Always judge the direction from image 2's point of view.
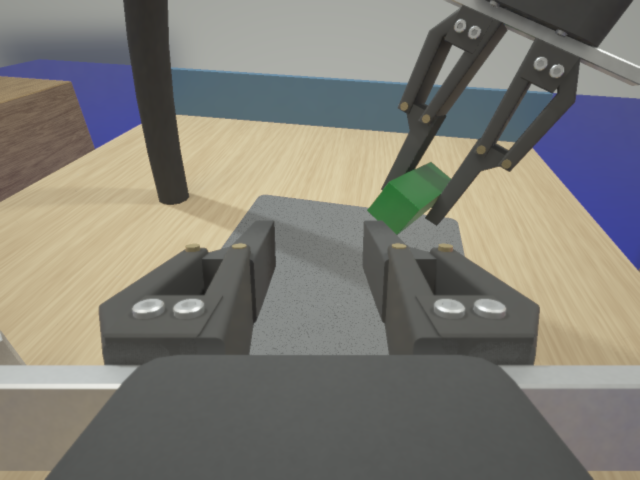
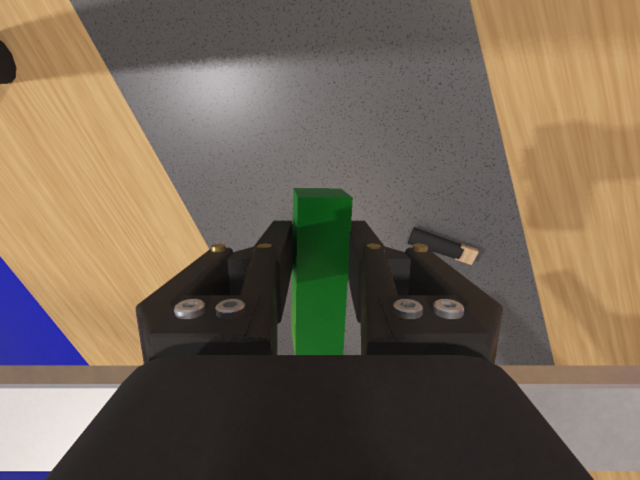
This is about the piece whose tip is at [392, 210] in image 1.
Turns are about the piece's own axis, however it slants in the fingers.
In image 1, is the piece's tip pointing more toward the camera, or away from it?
Toward

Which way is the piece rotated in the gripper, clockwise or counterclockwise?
Counterclockwise
